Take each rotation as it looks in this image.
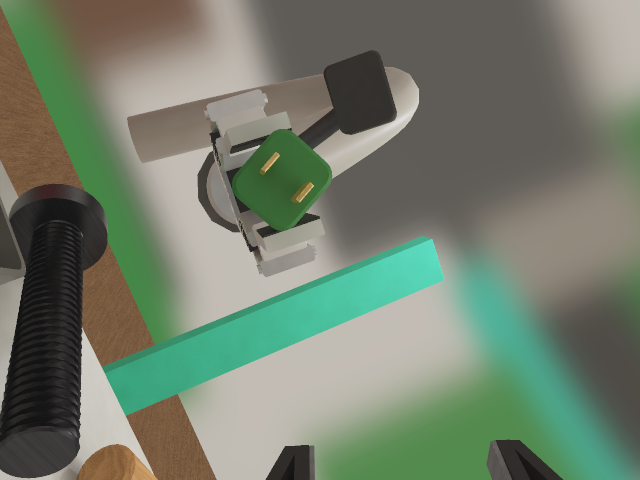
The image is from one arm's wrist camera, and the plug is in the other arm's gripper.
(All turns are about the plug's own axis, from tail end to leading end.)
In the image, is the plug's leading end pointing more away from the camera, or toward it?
toward
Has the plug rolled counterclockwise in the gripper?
yes
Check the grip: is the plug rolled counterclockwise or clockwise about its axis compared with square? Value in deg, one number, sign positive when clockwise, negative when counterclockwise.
-31
